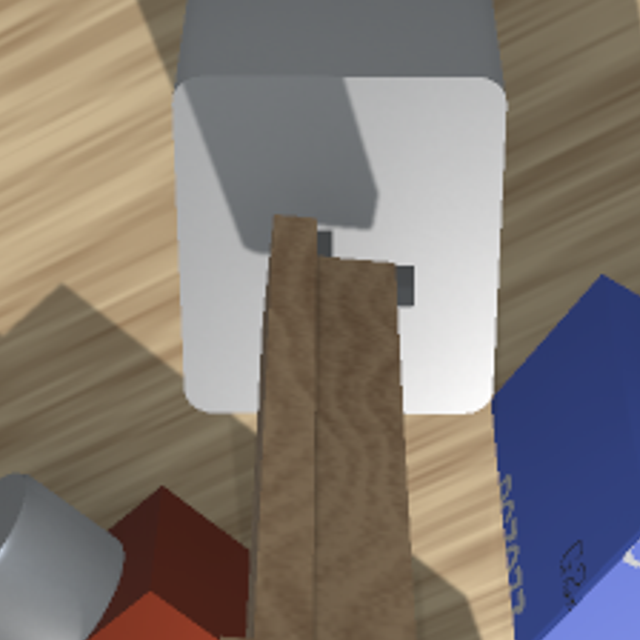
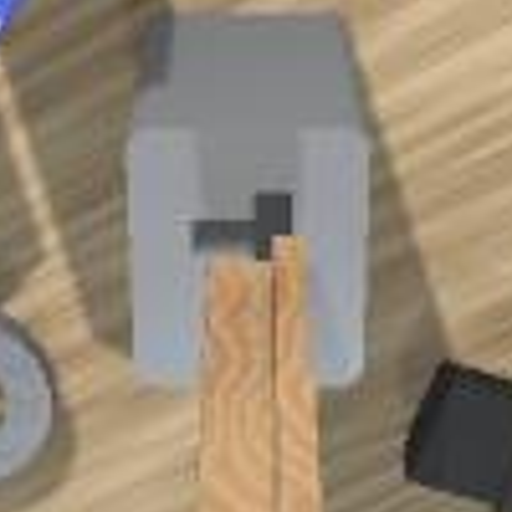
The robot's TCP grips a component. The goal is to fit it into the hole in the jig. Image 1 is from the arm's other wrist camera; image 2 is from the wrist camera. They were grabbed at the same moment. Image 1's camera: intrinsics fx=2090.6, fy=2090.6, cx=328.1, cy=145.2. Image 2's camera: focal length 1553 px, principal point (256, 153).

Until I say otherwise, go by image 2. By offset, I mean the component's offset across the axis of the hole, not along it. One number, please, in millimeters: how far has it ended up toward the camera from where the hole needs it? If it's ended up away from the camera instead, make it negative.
-4 mm
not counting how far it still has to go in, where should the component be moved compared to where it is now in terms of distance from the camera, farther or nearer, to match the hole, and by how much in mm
nearer, 4 mm
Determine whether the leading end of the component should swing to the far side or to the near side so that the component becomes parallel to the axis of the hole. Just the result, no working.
Far side
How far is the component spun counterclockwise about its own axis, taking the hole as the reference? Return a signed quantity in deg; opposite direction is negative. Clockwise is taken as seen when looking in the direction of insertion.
-6
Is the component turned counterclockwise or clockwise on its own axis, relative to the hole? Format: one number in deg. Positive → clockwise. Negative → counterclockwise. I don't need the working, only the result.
+6
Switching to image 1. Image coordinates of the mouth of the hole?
(347, 286)
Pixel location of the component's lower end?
(330, 270)
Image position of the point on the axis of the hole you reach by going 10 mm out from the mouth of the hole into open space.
(347, 342)
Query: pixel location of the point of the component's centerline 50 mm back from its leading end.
(331, 584)
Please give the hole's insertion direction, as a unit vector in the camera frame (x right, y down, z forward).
[0.01, -0.50, 0.87]
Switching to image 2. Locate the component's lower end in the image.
(254, 270)
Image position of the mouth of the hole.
(241, 236)
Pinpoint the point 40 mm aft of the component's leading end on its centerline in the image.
(254, 451)
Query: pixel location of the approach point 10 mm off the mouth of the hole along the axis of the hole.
(241, 271)
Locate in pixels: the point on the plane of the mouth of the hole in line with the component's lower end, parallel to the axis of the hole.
(254, 260)
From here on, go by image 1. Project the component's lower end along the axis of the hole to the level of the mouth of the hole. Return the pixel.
(330, 255)
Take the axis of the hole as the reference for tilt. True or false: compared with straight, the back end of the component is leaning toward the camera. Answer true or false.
true
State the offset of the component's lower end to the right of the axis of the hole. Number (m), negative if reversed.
-0.002
